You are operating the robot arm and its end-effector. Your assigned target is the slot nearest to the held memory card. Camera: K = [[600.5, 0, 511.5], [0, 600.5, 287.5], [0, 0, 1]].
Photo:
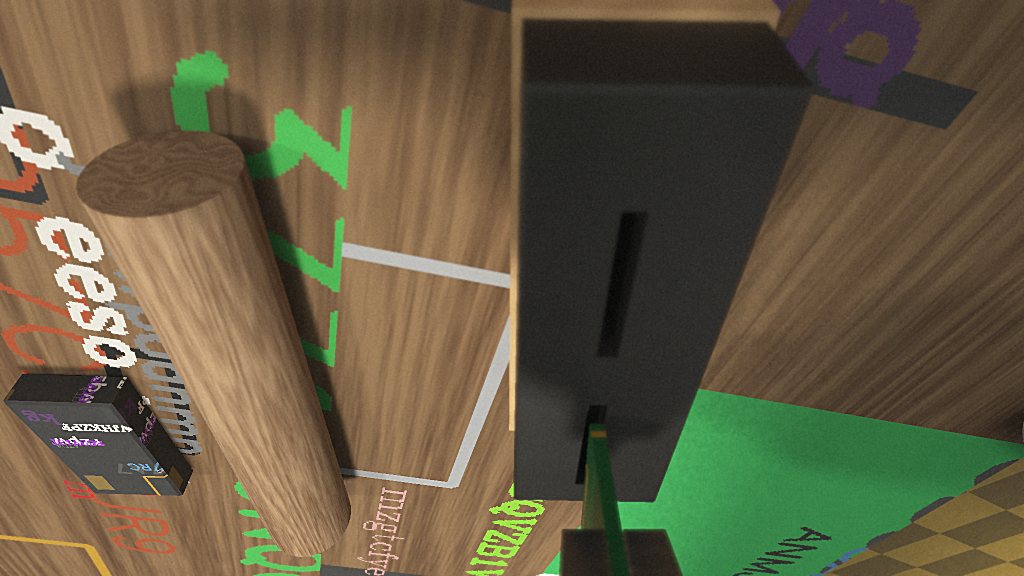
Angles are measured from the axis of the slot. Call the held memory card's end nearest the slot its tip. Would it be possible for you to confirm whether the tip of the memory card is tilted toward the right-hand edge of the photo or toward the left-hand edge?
It is tilted toward the left-hand edge.
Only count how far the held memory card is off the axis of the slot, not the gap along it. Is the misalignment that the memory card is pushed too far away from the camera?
Yes
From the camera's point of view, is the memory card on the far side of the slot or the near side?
The far side
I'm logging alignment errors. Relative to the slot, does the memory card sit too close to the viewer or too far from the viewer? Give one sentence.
It sits too far from the viewer.
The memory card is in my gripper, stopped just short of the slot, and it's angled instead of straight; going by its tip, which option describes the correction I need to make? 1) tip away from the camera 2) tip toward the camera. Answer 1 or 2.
2
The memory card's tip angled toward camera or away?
away
